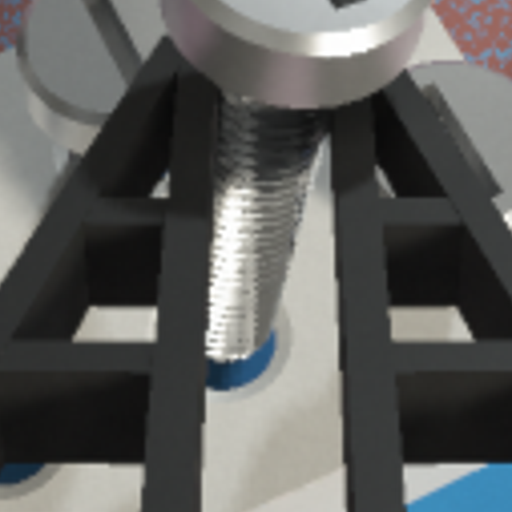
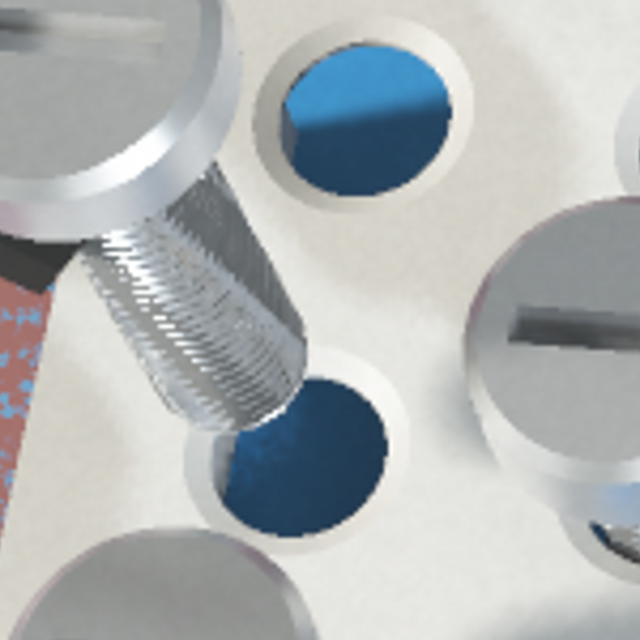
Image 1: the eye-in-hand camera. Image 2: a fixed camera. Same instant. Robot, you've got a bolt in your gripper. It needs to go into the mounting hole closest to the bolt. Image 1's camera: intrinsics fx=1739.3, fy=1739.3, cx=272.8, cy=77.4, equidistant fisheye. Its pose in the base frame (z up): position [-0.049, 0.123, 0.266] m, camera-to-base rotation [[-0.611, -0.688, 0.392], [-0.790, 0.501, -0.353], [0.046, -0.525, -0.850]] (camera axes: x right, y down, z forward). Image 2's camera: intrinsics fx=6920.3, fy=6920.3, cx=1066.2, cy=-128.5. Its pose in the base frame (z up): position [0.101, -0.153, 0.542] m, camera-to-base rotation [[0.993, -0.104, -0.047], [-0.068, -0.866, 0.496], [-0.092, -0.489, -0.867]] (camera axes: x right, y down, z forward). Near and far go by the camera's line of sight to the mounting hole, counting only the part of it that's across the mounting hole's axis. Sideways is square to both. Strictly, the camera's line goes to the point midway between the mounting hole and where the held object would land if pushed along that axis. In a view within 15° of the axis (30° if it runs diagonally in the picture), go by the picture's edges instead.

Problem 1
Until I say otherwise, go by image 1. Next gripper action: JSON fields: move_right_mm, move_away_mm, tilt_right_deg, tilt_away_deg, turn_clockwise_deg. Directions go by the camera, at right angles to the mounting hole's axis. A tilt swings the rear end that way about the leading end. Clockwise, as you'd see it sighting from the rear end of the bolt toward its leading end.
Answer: {"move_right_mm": -0.2, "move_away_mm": 3.0, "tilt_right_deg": -5, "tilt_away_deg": -5, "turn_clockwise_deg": 0}
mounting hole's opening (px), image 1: (219, 335)
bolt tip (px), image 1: (222, 315)
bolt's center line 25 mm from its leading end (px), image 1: (248, 198)
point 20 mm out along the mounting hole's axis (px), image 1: (223, 263)
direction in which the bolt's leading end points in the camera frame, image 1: [-0.13, 0.58, 0.80]
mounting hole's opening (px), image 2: (296, 450)
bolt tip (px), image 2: (232, 360)
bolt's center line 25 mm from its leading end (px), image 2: (166, 244)
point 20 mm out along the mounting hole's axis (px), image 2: (244, 335)
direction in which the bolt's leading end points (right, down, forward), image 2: [0.07, 0.39, 0.92]
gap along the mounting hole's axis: 12.6 mm
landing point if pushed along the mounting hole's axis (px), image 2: (264, 431)
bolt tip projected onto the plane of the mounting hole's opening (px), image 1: (219, 358)
